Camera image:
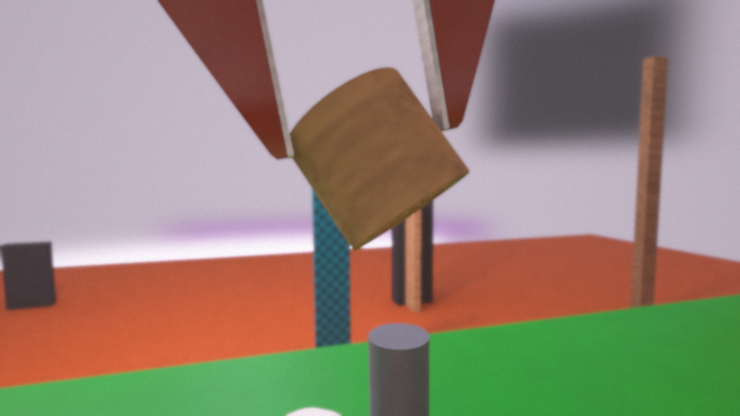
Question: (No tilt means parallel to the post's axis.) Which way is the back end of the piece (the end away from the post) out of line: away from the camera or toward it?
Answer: Away from the camera
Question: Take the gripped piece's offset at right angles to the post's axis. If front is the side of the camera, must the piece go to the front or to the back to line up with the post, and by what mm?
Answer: To the back, 9.7 mm.
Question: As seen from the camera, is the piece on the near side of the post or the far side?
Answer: near
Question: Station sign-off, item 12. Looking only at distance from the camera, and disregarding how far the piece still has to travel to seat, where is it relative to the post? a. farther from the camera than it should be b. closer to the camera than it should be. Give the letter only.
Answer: b
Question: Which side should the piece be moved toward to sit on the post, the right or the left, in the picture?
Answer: left
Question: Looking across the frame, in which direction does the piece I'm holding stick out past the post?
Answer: To the right.
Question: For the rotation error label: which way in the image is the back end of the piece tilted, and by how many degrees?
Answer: Left, 34°
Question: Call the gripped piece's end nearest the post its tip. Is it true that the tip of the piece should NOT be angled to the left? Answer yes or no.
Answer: no
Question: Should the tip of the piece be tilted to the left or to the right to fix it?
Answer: The tip should be tilted to the left.
